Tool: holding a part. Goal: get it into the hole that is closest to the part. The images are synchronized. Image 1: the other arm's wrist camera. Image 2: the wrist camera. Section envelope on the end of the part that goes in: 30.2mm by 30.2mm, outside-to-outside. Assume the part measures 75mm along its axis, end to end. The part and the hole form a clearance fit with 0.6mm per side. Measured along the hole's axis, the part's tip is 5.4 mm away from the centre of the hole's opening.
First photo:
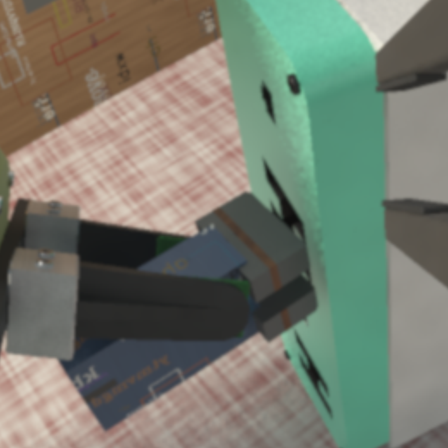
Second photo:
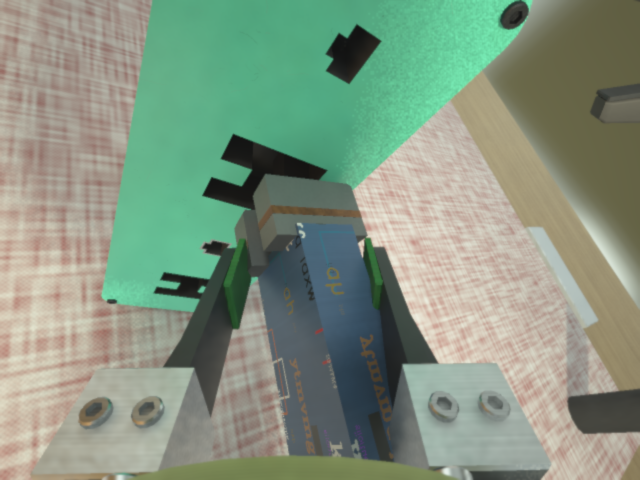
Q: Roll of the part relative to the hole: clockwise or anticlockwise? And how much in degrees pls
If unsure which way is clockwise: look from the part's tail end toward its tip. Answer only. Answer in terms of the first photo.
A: 4° anticlockwise
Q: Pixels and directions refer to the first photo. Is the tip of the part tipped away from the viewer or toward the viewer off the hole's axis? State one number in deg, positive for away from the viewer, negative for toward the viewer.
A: 8
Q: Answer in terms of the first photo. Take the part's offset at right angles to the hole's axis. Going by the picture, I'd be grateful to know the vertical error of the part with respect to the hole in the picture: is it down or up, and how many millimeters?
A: Down, 8 mm
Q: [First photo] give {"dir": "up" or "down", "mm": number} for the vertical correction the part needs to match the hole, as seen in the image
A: {"dir": "up", "mm": 8}
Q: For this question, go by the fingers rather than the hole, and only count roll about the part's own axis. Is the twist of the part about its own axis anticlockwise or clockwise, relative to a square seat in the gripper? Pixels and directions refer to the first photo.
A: clockwise
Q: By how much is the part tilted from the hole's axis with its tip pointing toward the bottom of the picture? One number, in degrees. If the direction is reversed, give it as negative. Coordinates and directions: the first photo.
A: -9
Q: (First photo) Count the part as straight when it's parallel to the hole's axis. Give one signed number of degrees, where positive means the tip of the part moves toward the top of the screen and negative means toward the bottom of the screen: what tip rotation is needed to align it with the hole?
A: -9
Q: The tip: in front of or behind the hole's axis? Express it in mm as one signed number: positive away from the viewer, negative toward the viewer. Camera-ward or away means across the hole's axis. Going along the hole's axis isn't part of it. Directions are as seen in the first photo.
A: -6
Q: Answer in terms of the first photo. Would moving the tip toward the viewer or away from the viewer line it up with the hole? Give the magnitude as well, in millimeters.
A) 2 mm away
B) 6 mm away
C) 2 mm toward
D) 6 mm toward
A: B
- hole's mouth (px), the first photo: [287, 221]
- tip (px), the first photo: [284, 249]
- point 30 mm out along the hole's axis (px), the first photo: [199, 256]
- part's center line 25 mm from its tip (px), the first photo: [216, 292]
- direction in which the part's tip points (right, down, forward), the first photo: [0.76, -0.45, 0.47]
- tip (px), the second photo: [290, 204]
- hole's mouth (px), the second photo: [262, 183]
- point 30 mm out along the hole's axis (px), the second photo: [260, 265]
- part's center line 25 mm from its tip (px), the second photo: [306, 273]
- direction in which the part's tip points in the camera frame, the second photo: [-0.24, -0.89, 0.40]
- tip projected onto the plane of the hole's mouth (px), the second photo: [289, 191]
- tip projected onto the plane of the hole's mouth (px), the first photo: [300, 242]
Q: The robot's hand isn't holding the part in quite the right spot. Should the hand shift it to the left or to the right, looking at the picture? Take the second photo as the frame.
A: It should shift it to the left.
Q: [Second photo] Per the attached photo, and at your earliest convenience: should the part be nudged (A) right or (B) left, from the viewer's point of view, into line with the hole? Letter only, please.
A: B
